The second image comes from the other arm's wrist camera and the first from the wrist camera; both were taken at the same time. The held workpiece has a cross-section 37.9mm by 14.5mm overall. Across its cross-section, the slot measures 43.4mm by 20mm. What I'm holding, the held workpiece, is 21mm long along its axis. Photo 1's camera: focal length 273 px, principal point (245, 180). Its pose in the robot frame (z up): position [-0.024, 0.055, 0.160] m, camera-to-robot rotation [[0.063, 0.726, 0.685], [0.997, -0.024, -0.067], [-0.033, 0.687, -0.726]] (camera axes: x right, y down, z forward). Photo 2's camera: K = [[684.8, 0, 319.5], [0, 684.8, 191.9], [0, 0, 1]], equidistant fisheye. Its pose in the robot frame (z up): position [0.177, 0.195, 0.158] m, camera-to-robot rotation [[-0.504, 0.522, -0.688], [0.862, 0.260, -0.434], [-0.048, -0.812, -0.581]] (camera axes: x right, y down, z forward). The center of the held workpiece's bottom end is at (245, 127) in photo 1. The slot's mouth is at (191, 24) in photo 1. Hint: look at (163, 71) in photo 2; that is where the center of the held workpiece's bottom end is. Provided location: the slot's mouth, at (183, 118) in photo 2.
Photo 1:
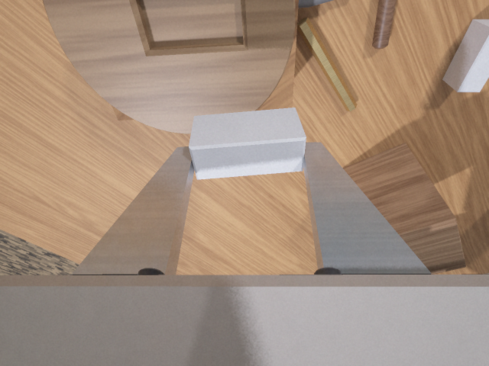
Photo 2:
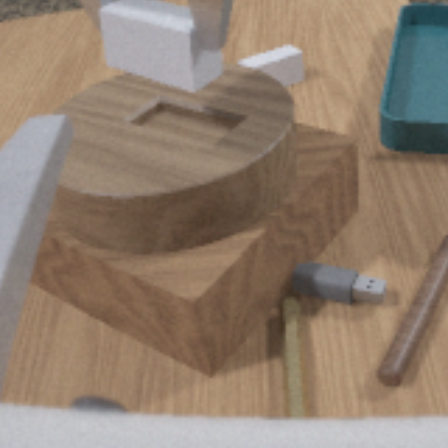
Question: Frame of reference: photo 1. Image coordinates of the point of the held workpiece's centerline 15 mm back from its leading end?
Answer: (247, 149)

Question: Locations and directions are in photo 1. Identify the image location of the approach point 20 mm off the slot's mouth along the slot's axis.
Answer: (181, 38)

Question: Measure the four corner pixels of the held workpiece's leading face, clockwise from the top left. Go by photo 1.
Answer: (196, 116), (292, 108), (291, 137), (202, 144)

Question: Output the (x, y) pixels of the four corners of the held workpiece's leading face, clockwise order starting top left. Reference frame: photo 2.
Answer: (110, 66), (136, 51), (219, 76), (193, 93)

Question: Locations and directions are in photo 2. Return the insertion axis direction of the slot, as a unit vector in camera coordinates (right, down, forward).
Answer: [0.05, 0.81, 0.58]

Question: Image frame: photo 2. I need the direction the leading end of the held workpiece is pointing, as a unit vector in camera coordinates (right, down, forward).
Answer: [-0.02, 0.79, 0.61]

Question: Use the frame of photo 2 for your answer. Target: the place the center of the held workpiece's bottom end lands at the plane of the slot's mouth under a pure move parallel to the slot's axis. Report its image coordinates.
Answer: (180, 168)

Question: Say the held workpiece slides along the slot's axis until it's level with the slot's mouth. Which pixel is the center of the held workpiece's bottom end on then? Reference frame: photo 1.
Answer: (248, 85)

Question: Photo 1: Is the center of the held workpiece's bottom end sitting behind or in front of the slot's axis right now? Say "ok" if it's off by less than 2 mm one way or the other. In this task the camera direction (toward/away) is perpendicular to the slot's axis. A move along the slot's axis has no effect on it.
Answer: Behind

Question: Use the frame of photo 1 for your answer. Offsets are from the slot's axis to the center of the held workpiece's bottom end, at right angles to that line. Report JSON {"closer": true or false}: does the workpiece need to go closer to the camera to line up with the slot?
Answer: {"closer": true}

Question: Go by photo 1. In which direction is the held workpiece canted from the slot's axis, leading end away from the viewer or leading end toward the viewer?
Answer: Away

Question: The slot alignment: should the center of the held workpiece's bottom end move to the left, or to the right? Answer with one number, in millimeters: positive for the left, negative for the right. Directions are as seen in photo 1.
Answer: 32.0

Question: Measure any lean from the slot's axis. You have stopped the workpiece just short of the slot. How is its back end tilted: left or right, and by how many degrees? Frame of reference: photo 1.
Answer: Right, 4°

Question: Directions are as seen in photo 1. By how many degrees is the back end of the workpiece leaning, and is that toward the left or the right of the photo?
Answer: 4°, toward the right.

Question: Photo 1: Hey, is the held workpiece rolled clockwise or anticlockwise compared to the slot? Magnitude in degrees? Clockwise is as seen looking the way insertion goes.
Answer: 0°
